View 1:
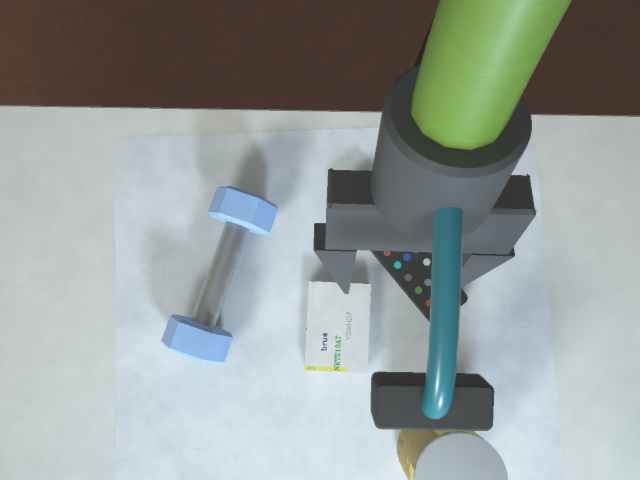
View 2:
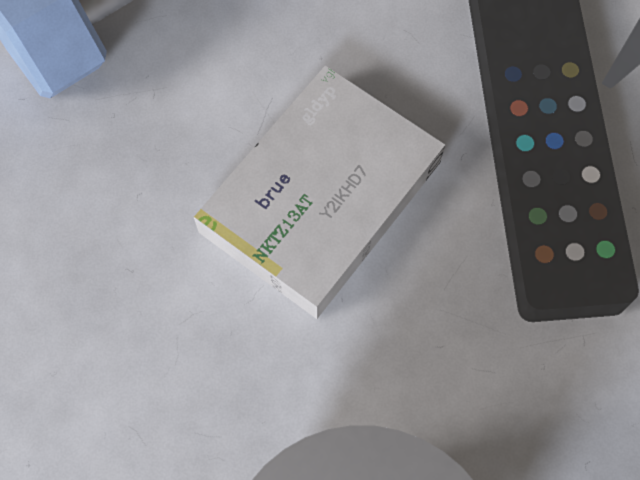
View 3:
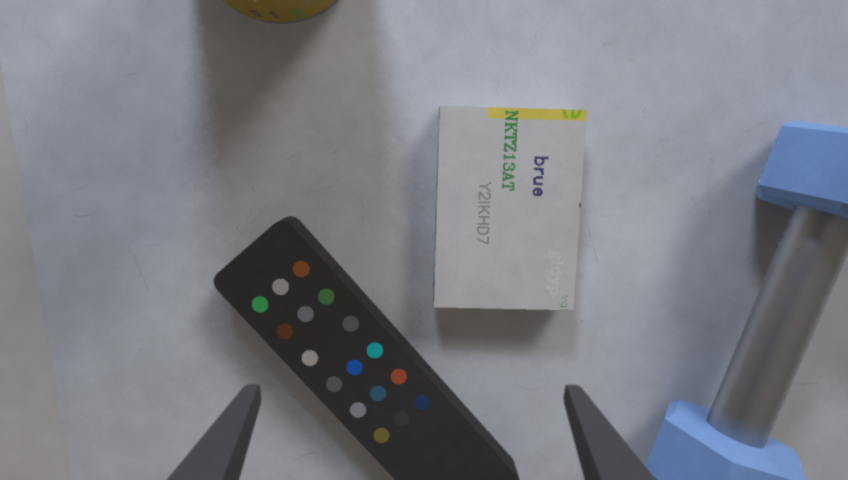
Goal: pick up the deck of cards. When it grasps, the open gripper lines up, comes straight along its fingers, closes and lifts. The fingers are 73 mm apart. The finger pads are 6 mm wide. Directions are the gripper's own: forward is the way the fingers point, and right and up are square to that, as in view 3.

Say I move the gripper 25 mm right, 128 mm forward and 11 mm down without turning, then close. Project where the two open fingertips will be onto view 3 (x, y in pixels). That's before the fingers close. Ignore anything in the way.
(387, 204) and (551, 205)

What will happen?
A finger hits the deck of cards on the way in.

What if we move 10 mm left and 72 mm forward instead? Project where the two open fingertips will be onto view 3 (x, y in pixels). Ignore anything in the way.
(281, 243) and (490, 244)

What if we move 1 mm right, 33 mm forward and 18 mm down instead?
(296, 357) and (535, 357)
